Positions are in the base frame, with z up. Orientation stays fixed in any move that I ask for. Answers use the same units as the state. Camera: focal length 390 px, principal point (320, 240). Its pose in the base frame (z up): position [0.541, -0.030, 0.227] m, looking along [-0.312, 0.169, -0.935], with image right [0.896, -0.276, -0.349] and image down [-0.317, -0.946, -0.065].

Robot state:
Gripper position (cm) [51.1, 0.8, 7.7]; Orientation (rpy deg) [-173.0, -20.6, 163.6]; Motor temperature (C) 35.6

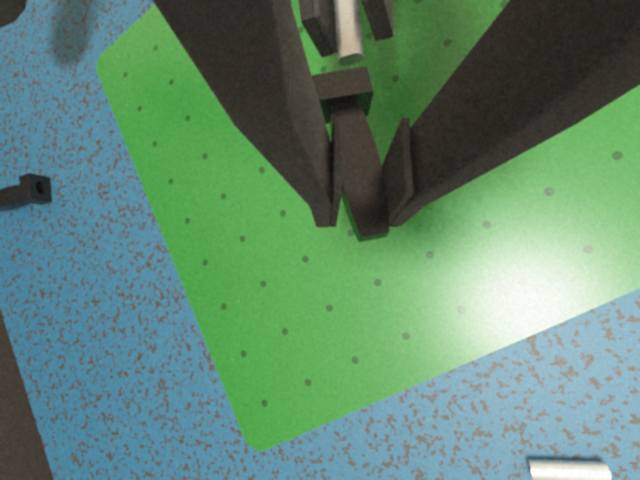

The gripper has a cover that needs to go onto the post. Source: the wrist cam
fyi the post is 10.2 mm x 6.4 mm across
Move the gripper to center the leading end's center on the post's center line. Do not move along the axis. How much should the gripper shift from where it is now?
[0.6, -0.1, 0.1]
